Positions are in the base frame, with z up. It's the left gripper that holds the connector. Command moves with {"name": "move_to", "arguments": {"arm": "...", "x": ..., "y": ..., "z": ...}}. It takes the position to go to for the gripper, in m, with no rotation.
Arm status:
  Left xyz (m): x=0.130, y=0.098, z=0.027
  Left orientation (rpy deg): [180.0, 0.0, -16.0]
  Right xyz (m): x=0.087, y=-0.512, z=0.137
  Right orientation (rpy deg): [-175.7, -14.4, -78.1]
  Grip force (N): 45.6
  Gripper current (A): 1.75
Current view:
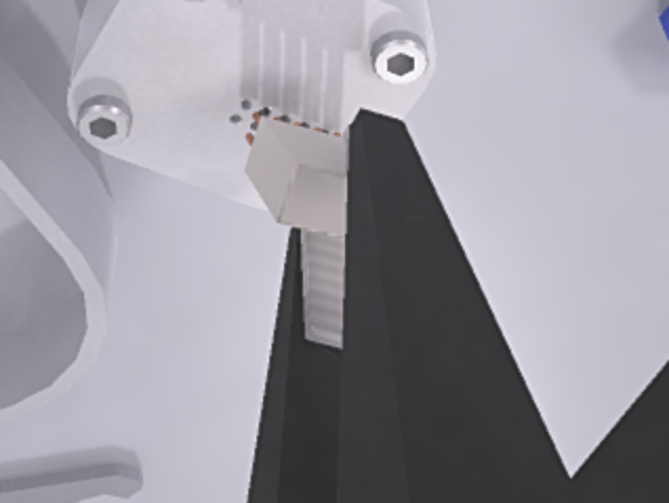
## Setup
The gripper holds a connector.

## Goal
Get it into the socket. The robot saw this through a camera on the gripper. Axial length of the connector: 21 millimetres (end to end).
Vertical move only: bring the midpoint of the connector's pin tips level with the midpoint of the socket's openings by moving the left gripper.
{"name": "move_to", "arguments": {"arm": "left", "x": 0.130, "y": 0.098, "z": 0.026}}
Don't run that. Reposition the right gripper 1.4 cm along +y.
{"name": "move_to", "arguments": {"arm": "right", "x": 0.087, "y": -0.498, "z": 0.137}}
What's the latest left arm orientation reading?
[180.0, 0.0, -16.0]
